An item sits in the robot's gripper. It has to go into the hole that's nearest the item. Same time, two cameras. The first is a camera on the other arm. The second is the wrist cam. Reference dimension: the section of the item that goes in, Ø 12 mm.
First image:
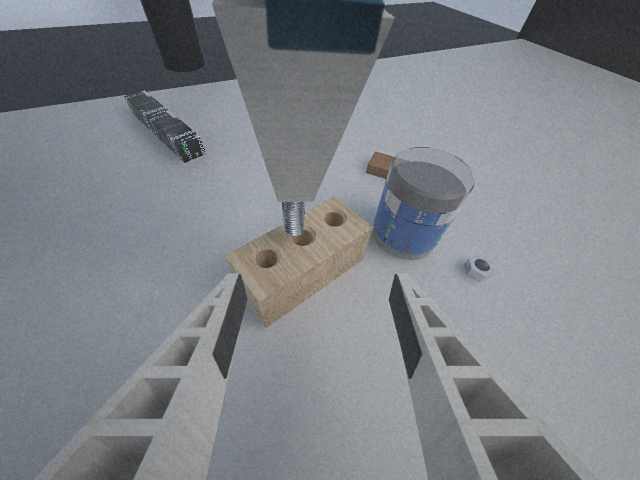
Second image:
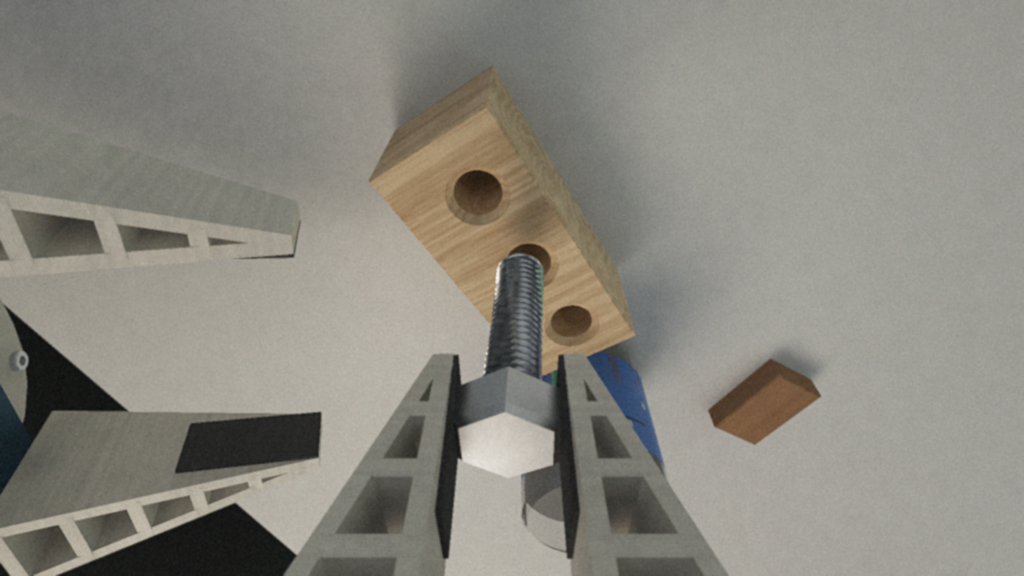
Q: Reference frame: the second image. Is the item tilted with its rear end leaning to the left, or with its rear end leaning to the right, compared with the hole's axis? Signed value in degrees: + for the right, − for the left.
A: -3.5
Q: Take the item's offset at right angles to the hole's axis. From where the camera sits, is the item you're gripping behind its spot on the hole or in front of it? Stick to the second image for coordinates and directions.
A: In front
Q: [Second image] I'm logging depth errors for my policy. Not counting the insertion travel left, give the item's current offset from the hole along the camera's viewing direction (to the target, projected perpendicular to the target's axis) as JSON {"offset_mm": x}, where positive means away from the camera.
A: {"offset_mm": -5.1}
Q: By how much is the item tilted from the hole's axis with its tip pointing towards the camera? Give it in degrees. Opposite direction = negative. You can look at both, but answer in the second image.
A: 1.4
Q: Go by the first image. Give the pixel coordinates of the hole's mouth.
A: (302, 235)
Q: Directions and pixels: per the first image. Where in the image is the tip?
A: (293, 228)
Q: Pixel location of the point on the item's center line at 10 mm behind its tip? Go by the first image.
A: (293, 216)
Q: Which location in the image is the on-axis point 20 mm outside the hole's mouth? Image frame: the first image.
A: (302, 211)
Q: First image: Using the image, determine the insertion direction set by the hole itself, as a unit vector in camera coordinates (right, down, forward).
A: [-0.05, 0.62, 0.79]
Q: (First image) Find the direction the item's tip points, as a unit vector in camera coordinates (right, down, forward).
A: [-0.08, 0.57, 0.82]
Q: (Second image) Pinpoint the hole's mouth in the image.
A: (528, 266)
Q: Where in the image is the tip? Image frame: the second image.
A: (520, 271)
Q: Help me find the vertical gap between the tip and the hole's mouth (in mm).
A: 9.7
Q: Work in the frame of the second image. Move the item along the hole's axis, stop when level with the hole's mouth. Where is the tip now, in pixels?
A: (520, 251)
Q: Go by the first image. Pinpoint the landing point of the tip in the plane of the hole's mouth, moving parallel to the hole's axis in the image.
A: (294, 239)
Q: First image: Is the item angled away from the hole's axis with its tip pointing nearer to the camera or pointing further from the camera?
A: Further
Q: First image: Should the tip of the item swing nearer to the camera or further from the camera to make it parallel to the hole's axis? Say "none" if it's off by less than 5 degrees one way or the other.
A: none
